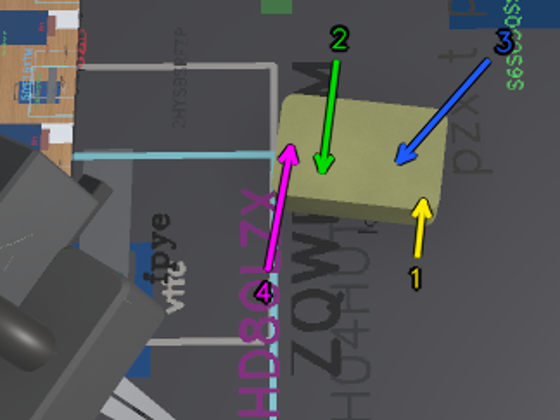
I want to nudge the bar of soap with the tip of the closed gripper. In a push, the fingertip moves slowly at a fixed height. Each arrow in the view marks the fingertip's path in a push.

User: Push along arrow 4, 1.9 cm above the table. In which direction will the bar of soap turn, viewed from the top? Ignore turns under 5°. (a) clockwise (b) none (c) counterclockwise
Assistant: a
